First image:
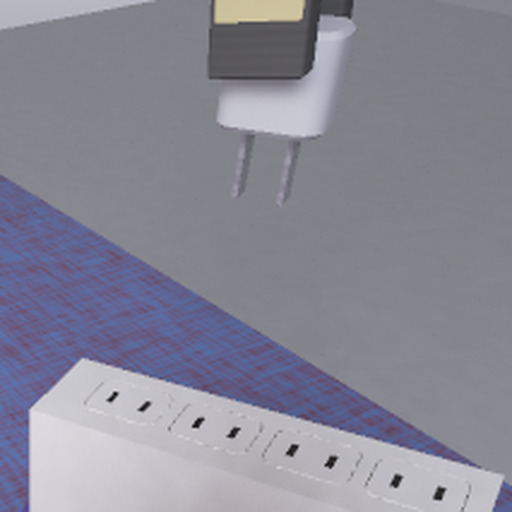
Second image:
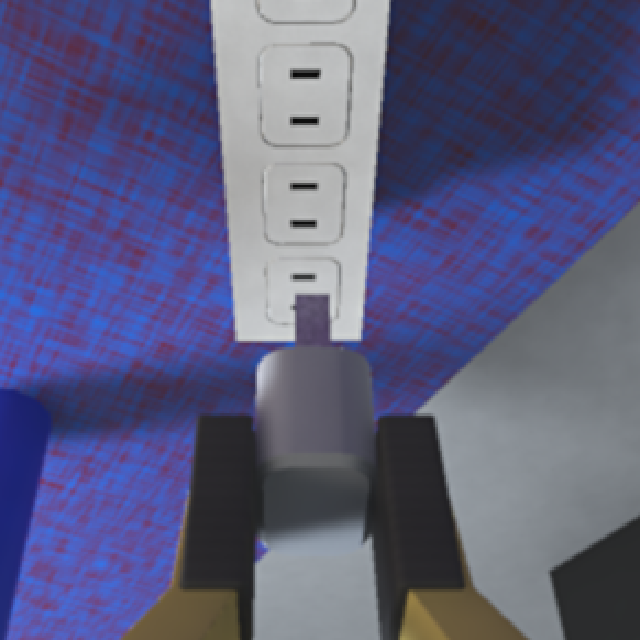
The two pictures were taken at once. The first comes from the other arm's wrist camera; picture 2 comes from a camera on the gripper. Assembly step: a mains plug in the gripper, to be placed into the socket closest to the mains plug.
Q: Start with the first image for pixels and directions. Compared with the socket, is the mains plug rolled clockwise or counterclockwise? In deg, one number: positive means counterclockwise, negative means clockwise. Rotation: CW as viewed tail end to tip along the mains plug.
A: -1
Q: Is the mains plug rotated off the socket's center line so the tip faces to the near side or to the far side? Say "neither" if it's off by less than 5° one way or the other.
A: neither
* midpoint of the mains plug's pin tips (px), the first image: (259, 199)
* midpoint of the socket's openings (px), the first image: (215, 427)
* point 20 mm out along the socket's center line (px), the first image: (225, 376)
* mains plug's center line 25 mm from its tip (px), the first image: (278, 101)
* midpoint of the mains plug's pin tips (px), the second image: (311, 320)
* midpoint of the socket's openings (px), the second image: (305, 97)
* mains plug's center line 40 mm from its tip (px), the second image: (314, 500)
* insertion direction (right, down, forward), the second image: [0.00, -0.76, 0.65]
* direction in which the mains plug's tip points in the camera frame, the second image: [0.01, -0.76, 0.65]
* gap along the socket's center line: 77 mm
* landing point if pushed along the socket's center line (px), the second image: (304, 99)
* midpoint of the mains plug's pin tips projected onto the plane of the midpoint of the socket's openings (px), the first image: (216, 428)
